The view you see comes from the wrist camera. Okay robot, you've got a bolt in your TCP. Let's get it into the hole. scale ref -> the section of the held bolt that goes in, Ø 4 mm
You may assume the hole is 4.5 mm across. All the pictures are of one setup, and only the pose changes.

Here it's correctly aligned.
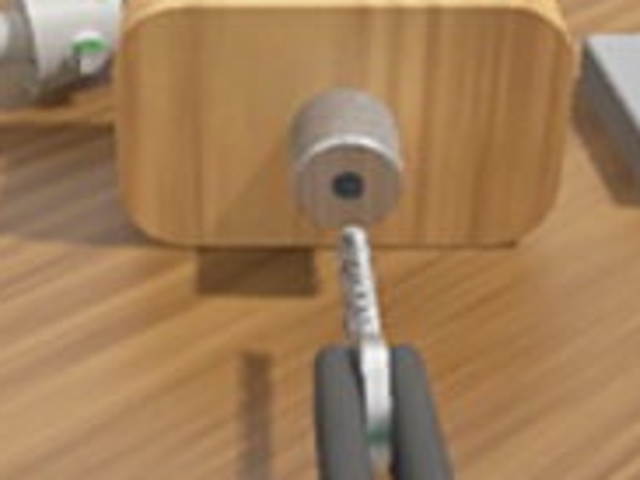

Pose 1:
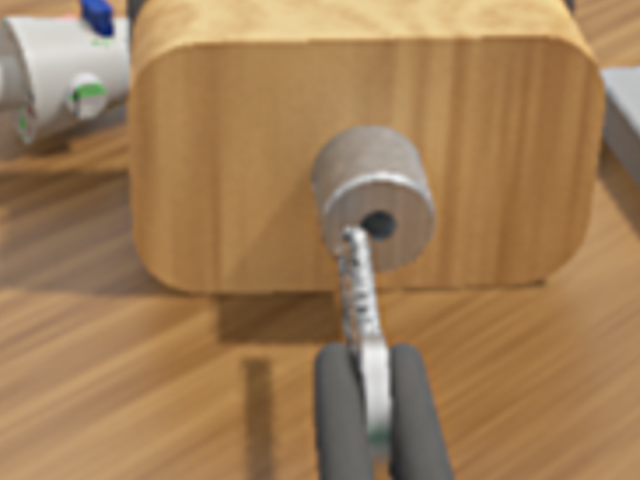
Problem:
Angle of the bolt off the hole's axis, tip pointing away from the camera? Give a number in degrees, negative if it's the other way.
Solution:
-2
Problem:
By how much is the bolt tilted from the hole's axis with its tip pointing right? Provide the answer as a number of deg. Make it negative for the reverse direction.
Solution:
3
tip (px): (353, 240)
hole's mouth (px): (378, 226)
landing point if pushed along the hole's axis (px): (350, 228)

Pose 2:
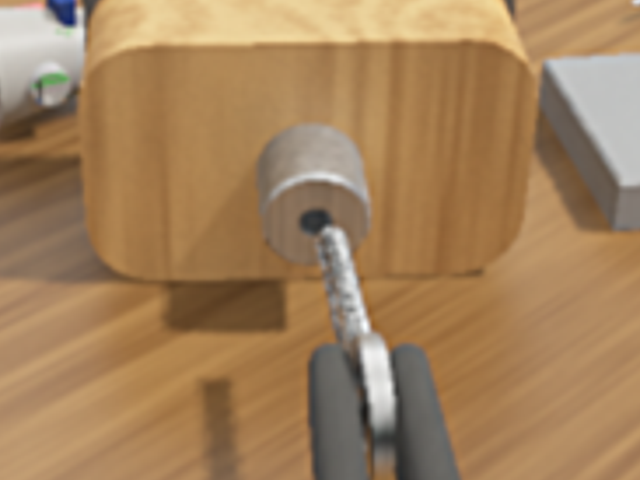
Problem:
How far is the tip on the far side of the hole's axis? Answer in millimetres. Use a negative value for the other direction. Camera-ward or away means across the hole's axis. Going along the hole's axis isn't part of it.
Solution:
-4.0
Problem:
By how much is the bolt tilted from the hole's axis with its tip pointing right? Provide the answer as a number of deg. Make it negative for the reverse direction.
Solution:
-2
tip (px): (331, 241)
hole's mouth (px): (315, 222)
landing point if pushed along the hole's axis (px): (325, 194)

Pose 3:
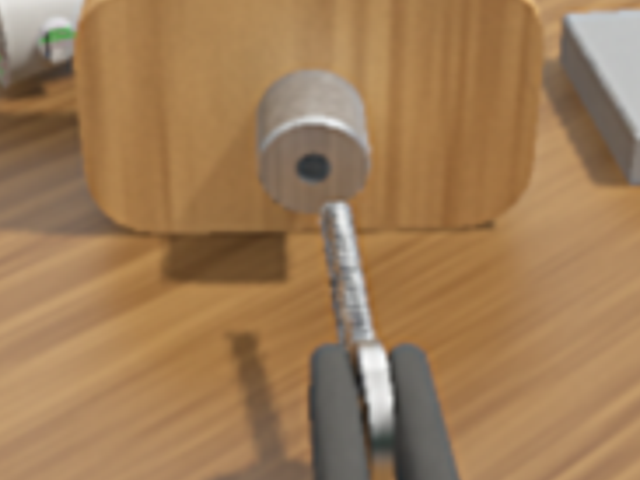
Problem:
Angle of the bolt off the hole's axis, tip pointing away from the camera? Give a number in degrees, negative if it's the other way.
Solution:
-10
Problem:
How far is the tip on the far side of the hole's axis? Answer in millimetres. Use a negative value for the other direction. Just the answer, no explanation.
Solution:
-0.1
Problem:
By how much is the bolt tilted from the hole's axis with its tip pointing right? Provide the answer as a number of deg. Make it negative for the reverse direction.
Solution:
-3
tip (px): (335, 213)
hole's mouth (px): (313, 168)
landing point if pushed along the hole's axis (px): (331, 166)

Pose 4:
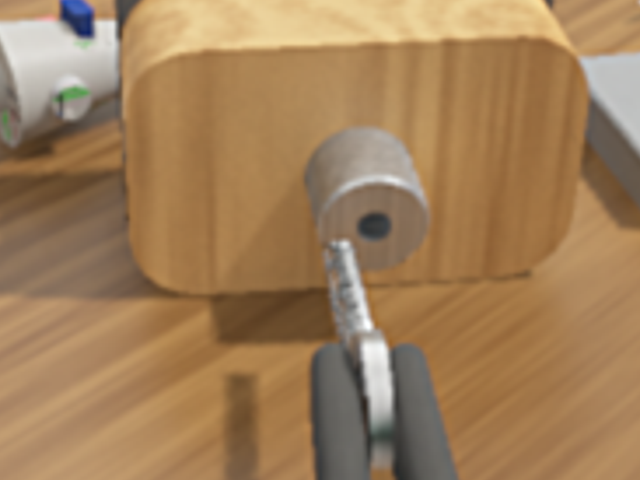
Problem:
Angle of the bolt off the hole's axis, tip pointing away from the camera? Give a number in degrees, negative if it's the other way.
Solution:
4
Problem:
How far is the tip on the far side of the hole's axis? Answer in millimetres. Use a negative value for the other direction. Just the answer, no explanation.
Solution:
-1.7
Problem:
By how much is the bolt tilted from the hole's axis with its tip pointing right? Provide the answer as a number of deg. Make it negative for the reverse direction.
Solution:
2
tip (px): (339, 254)
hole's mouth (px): (374, 226)
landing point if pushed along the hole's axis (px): (332, 226)

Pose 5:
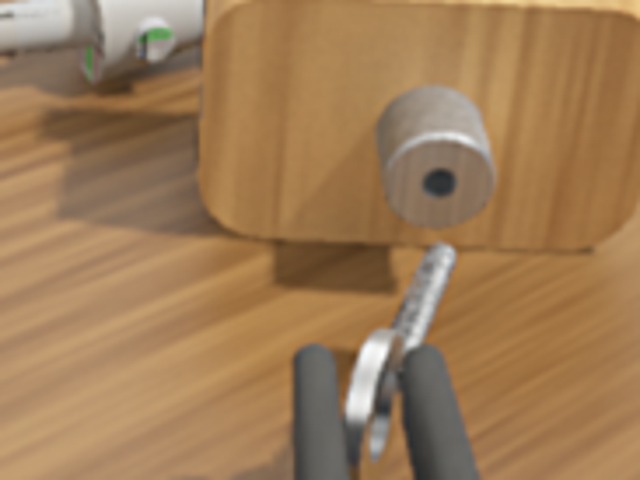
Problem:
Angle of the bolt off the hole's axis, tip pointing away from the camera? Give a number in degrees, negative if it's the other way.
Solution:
7
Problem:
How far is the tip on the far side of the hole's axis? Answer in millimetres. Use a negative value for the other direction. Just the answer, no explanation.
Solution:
2.6
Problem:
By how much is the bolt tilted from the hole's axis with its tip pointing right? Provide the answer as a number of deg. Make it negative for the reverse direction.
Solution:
18
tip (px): (441, 256)
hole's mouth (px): (439, 183)
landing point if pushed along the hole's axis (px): (431, 202)
